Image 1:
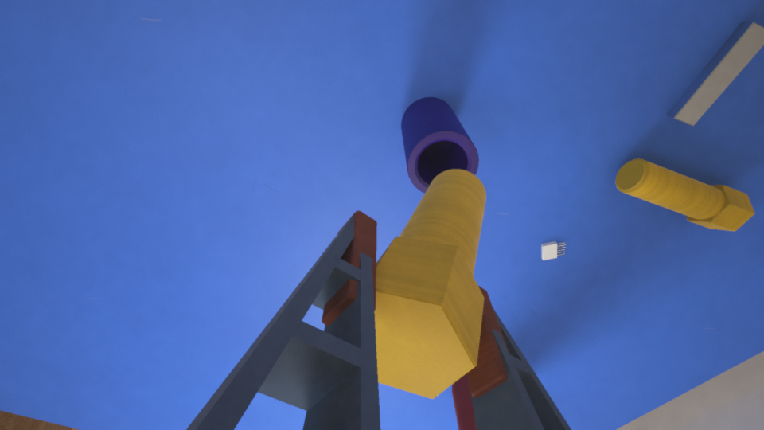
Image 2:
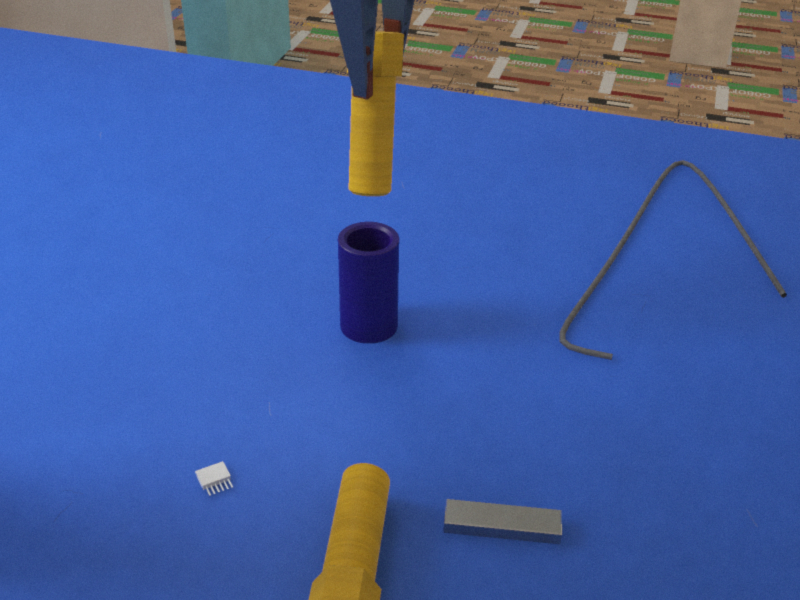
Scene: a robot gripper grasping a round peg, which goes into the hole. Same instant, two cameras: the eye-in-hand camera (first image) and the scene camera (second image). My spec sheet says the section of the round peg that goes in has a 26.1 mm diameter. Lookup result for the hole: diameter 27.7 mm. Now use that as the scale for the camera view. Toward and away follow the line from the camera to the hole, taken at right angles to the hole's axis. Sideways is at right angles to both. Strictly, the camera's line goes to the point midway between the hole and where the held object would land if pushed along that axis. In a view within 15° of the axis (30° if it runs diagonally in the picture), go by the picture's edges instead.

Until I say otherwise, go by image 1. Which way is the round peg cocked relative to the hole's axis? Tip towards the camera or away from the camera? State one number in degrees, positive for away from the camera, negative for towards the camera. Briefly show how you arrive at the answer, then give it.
Tip at (457, 194)
50 mm back along its center line: (436, 248)
If it were straight, that would be at (484, 267)
The difference has a component of 26.0 px towards the camera
At about 2.27 px/mm, that's 26.0 / 2.27 = 11.5 mm
Its tail end leans asin(11.5 / 50) = 13° that way, so its tip points away from the camera
So: 13
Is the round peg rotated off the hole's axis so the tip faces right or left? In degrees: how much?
Right, 15°
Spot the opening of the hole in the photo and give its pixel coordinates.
(442, 165)
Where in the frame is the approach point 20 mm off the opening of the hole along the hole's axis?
(449, 182)
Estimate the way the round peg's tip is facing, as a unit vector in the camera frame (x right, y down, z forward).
[0.33, -0.41, 0.85]
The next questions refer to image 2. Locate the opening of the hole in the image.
(368, 237)
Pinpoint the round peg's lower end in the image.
(369, 193)
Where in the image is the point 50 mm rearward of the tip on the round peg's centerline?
(372, 109)
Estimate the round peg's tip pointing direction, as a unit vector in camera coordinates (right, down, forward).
[-0.05, 0.95, 0.30]
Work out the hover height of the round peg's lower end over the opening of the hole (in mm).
33.3 mm
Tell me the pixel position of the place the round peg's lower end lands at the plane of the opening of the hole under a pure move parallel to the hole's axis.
(370, 238)
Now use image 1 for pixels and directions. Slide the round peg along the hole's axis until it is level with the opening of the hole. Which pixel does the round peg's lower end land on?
(445, 164)
